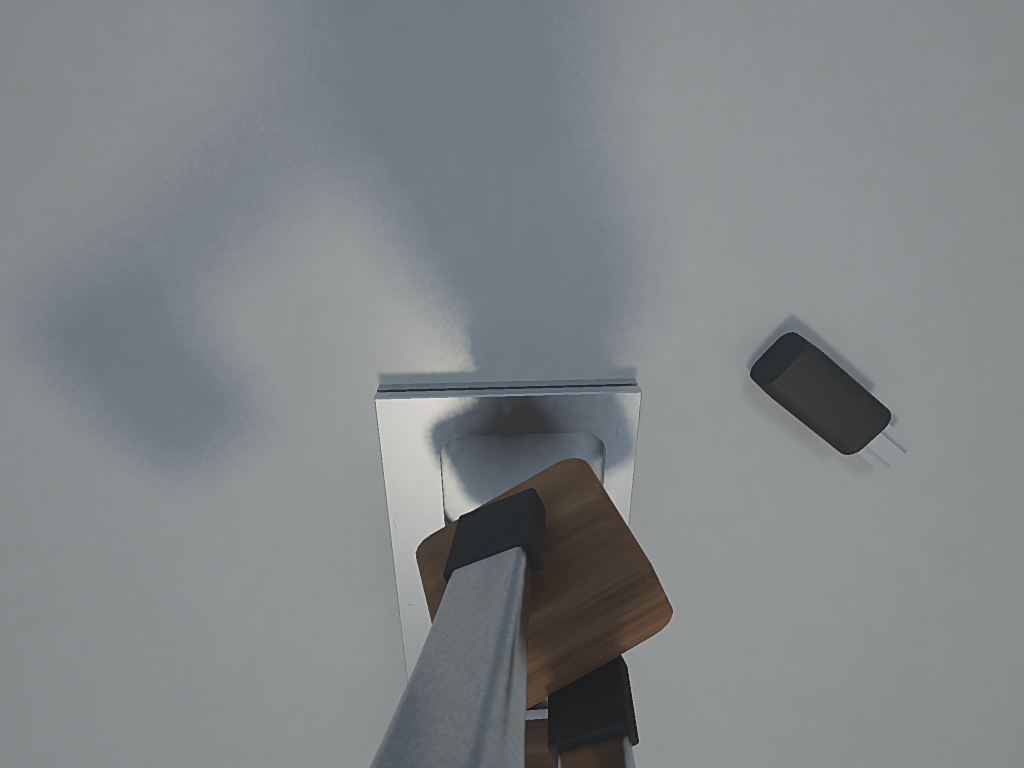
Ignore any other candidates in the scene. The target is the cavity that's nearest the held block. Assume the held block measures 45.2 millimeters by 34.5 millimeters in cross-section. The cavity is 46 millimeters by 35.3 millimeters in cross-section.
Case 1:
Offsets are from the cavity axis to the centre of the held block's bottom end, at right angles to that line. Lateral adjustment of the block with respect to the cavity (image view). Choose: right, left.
Right

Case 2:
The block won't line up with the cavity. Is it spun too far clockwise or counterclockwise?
It's spun 25° too far counterclockwise.

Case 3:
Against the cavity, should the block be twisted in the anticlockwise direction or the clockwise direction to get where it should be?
clockwise

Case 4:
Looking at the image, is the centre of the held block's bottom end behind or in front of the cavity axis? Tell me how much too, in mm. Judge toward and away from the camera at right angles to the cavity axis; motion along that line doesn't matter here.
in front, 3.5 mm

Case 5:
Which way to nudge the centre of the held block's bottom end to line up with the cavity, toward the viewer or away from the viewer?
away

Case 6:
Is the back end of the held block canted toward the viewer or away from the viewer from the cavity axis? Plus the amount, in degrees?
away, 14°

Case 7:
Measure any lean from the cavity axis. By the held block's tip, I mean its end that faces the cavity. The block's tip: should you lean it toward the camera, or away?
away

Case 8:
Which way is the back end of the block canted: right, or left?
It's canted right.

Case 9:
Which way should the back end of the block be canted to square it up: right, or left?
It should be canted left.

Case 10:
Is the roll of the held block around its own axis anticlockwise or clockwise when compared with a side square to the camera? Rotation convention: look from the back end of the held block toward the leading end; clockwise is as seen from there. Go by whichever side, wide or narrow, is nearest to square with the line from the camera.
anticlockwise
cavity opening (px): (523, 488)
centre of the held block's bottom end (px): (521, 534)
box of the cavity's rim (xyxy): [438, 431, 607, 541]
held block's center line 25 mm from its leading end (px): (560, 626)
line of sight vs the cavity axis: 35°
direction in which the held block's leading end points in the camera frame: [-0.34, -0.56, 0.75]
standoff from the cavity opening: 24.1 mm
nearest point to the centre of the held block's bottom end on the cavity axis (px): (530, 545)
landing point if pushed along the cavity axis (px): (515, 479)
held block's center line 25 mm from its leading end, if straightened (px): (528, 615)
